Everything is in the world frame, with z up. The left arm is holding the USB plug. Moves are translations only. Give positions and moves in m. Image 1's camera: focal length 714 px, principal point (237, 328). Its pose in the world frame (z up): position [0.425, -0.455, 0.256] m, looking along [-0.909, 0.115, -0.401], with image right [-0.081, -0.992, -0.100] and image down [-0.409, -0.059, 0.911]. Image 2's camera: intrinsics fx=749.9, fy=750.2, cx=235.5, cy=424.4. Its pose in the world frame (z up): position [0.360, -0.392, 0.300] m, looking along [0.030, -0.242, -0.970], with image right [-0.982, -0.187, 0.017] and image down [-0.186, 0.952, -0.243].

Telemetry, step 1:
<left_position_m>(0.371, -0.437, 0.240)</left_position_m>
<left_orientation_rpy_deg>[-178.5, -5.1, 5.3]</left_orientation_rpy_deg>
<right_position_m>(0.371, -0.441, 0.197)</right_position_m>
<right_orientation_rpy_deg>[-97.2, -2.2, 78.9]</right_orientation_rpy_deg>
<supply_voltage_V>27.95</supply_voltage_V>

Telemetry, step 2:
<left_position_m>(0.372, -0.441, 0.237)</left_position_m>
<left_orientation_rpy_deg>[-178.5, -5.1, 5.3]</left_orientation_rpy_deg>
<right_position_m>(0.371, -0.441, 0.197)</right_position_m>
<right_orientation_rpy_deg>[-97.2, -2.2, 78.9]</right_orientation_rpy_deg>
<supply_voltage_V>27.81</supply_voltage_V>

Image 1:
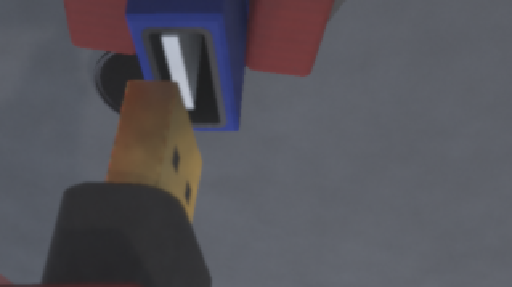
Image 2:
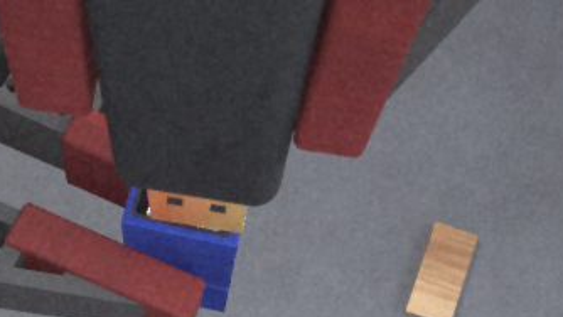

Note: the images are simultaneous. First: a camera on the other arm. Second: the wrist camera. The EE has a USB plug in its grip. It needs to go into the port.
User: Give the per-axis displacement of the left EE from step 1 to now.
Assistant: (0.001, -0.004, -0.003)

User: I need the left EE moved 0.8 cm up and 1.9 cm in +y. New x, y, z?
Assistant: (0.372, -0.422, 0.245)
